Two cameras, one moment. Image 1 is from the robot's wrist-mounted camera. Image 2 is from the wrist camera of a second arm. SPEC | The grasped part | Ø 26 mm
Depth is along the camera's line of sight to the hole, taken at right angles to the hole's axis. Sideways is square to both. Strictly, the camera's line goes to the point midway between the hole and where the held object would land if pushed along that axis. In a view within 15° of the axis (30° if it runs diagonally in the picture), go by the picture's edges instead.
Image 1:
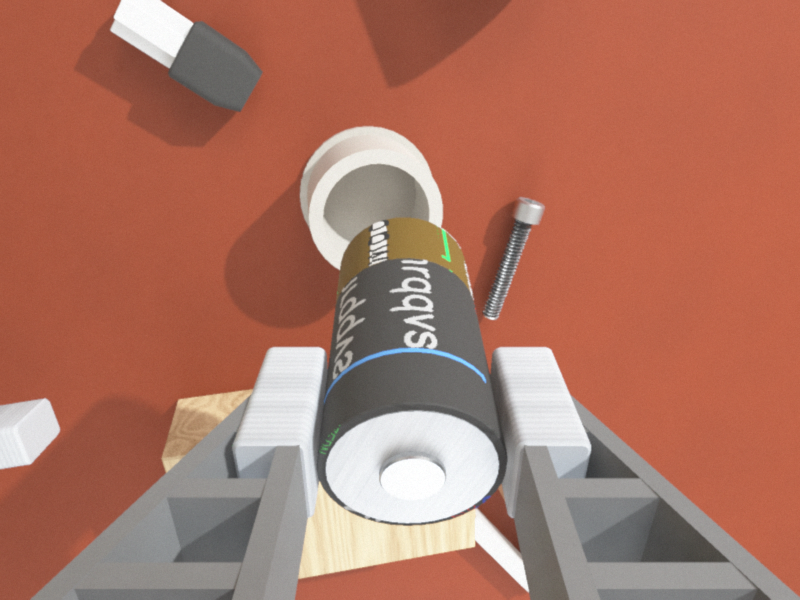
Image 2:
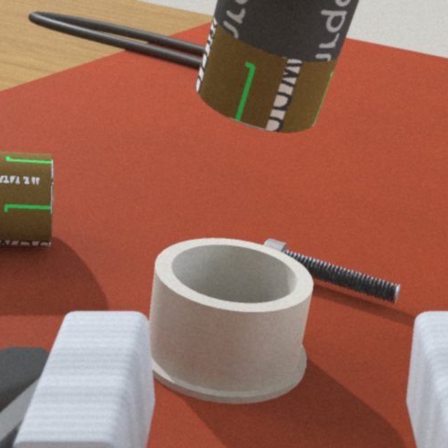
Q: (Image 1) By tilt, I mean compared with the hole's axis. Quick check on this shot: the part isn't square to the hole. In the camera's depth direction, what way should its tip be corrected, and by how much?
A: Away from the camera, 5°
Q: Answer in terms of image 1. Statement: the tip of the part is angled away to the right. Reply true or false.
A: true
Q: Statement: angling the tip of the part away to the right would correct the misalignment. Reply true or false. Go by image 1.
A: false
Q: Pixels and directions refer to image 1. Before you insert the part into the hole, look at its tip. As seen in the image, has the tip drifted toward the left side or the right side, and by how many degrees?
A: The right side, 11 degrees
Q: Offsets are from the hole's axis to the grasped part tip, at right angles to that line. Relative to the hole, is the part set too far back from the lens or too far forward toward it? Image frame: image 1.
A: Too far forward toward the lens, 1 mm.
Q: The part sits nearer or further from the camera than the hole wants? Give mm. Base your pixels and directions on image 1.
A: Nearer, 1 mm.
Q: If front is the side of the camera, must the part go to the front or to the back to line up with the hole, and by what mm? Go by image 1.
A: To the back, 1 mm.
